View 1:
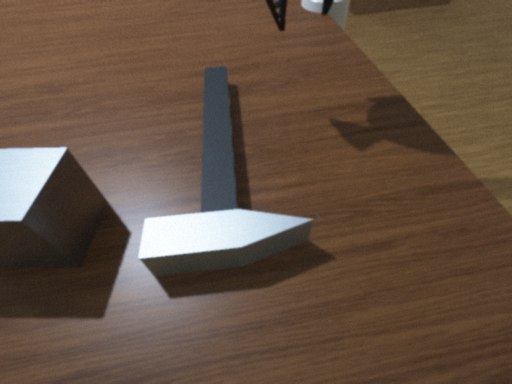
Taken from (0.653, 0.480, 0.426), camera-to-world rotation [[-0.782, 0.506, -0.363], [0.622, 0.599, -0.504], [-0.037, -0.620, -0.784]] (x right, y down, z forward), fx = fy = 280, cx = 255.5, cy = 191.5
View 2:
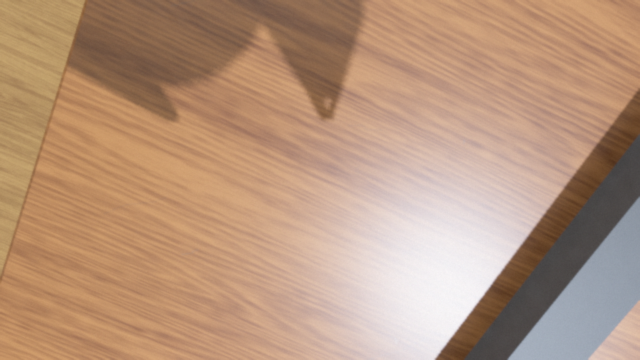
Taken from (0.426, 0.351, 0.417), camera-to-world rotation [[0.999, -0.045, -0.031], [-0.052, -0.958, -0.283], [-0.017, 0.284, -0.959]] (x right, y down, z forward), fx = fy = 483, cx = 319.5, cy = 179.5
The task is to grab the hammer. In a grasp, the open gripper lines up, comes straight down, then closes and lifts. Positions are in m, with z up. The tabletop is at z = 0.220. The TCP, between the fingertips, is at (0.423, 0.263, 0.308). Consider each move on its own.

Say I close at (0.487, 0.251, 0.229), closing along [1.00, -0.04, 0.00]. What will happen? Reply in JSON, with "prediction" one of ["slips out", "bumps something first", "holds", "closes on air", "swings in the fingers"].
{"prediction": "bumps something first"}

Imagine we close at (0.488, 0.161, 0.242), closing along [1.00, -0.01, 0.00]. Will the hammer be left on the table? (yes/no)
yes

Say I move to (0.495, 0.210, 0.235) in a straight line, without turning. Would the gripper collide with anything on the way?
Yes

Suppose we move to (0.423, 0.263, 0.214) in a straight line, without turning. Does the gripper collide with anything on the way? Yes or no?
Yes

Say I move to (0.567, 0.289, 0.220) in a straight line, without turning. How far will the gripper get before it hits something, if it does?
About 0.124 m
